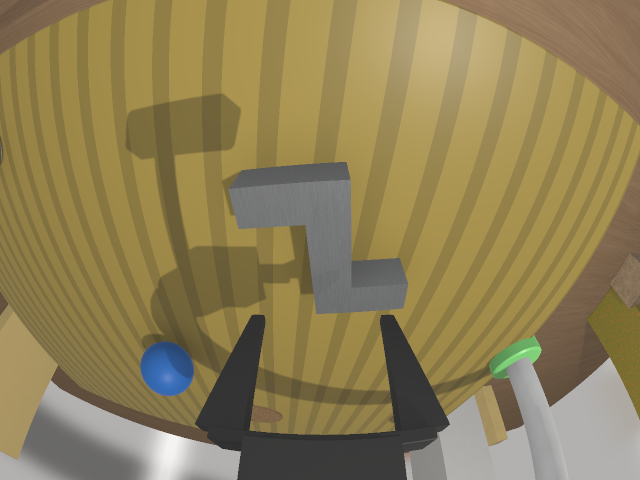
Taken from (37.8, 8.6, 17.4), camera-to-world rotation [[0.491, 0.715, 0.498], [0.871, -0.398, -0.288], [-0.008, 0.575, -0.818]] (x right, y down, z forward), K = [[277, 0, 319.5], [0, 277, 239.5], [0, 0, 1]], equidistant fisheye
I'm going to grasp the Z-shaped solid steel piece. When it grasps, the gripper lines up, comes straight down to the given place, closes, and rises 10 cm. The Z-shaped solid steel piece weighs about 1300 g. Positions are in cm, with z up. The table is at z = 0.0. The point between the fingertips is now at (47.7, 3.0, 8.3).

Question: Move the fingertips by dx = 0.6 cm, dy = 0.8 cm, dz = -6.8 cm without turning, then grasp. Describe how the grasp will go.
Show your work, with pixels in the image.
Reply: Open fingertips: (293, 244) and (378, 244)
Their height above the table: 1.5 cm
Way in: clear.
The fingers overlap it by 1.6 cm from their tips.
Width at the pads: 2.8 cm
Once gripped, the pads press on it head-on.
Weight: about 1300 g
Center of mass: (330, 245), 0.1 cm horizontally from the middle of where it's gripped
The pads can hold that.
Answer: It's held firmly, and lifts cleanly.
